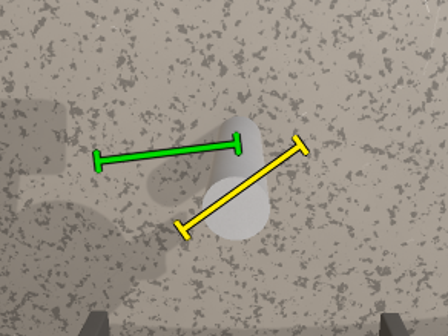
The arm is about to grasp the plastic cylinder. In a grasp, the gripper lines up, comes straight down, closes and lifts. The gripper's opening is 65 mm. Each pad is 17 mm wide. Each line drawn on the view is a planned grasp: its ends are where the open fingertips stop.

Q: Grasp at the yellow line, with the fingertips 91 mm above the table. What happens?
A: It's held firmly, and lifts cleanly.
